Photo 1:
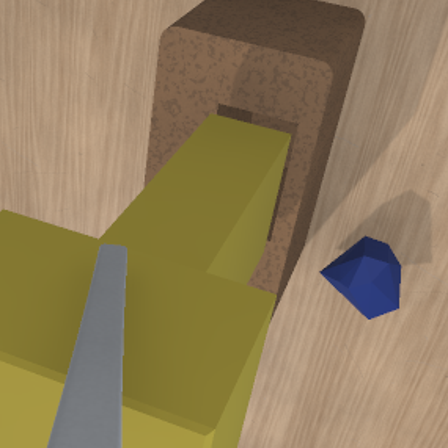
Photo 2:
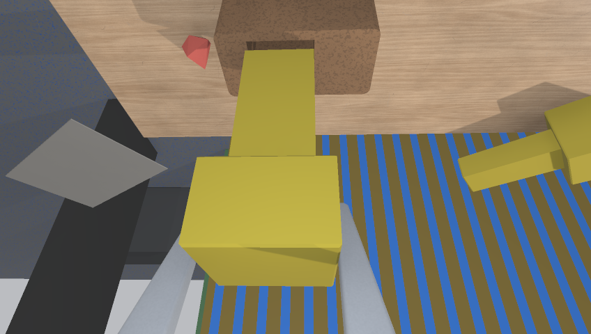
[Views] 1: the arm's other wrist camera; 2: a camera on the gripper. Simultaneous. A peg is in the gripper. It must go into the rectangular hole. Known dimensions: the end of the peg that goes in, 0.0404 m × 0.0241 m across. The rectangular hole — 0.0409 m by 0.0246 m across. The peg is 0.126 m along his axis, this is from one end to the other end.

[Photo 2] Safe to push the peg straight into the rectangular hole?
Yes. It's lined up and straight, so guide it straight in.

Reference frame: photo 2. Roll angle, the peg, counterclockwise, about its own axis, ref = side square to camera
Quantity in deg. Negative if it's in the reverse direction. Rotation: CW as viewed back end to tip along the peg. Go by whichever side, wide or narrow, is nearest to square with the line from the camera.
+7

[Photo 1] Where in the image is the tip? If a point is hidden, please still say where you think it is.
(239, 184)

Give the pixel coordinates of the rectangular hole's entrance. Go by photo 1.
(245, 175)

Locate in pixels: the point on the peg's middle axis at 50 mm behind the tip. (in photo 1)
(183, 267)

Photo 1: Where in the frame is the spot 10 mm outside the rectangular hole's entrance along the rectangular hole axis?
(236, 188)

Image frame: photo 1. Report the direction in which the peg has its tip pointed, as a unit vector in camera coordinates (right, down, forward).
[0.37, -0.54, 0.76]

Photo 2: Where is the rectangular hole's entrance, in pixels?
(281, 57)

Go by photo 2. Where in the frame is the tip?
(280, 64)

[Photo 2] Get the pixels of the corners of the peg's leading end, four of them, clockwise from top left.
(247, 50), (311, 49), (311, 77), (252, 79)

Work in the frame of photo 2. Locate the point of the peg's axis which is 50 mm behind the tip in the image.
(277, 127)

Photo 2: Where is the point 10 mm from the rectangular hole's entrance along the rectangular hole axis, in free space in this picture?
(280, 68)

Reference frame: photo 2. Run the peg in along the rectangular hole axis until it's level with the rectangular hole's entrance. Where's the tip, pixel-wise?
(281, 57)

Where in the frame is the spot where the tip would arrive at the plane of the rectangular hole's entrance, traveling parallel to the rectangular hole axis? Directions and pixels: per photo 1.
(245, 174)
